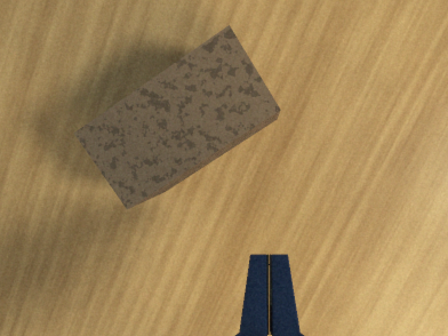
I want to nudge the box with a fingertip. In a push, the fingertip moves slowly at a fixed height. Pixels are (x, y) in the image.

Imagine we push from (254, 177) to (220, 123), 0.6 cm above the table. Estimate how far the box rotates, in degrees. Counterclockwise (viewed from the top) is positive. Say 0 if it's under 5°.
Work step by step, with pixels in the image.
In the image, it goes mostly up.
The center of mass is at (190, 125). Projected to the push's height, it's at (199, 127).
The push's line passes right of the center of mass.
Pushing up, right of the center of mass, turns it counterclockwise.
Answer: 11
